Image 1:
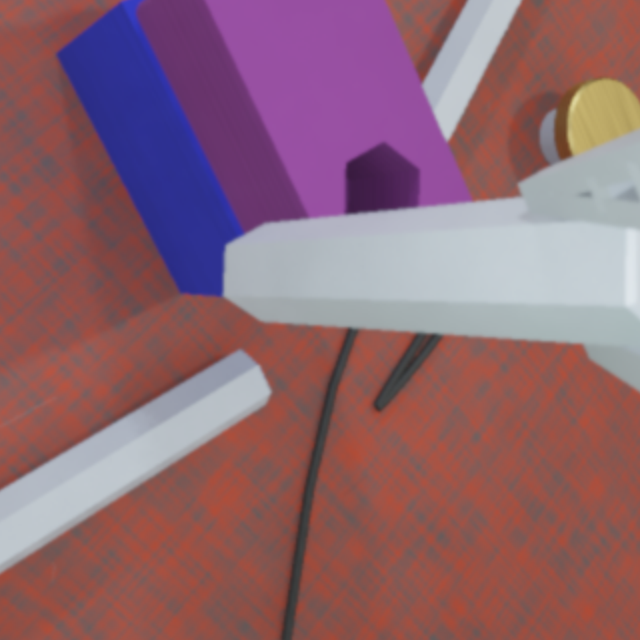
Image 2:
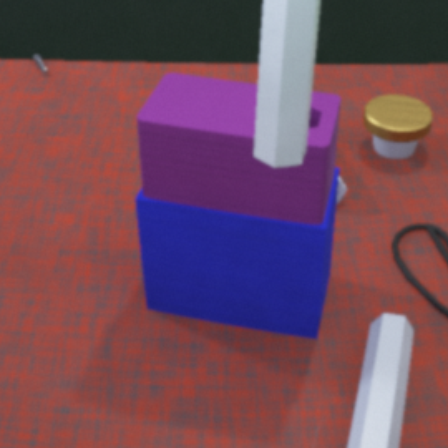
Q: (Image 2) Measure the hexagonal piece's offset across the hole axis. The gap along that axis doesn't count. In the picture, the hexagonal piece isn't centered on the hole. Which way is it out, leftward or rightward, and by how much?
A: Leftward, 5.3 mm

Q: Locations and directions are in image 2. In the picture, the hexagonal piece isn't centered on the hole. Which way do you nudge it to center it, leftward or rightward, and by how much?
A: Rightward, 5.3 mm

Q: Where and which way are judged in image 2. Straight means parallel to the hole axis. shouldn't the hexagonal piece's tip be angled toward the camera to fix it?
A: no

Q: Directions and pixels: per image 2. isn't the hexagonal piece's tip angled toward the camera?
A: yes

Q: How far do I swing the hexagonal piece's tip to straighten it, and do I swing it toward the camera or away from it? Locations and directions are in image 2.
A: 4°, away from the camera

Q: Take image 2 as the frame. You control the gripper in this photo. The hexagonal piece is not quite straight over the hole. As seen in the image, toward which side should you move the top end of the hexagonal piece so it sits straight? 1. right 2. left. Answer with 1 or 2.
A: 2

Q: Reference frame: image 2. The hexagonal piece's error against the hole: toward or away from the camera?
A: Toward

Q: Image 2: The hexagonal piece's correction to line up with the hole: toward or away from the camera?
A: Away

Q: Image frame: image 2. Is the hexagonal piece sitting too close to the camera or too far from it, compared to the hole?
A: Too close
